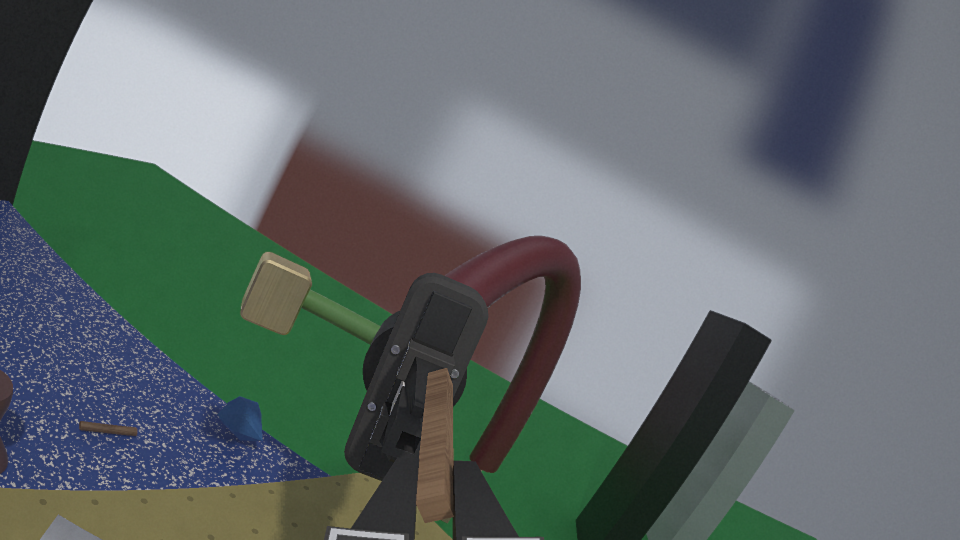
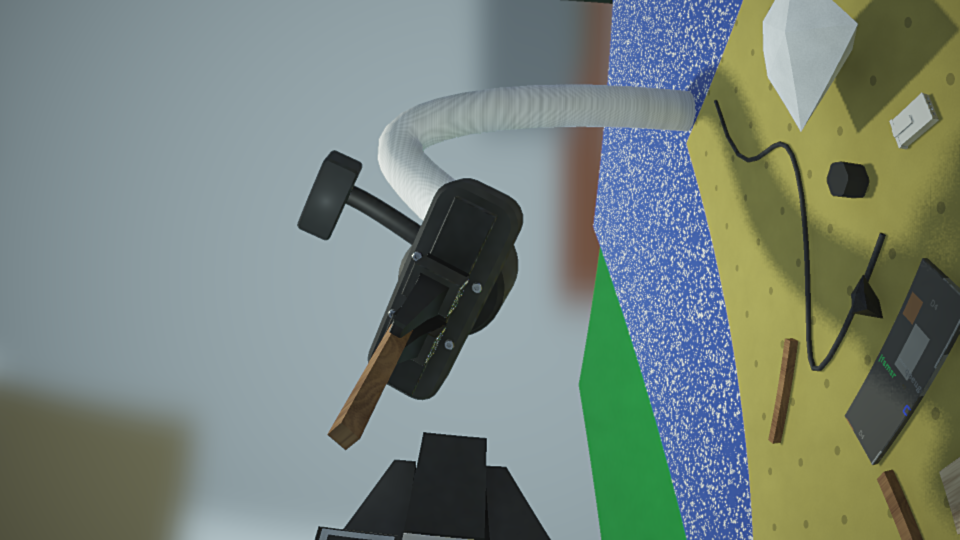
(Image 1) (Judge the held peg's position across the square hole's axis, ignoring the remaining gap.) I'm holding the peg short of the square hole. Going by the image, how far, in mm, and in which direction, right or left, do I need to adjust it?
10.4 mm, left
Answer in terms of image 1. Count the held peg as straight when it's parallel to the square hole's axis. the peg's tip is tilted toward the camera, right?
yes
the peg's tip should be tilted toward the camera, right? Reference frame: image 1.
no
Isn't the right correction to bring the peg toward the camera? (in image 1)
No
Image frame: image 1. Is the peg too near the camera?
Yes
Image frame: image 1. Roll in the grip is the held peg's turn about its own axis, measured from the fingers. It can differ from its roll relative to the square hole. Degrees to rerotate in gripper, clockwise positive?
+21°
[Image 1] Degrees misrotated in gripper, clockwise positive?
-21°
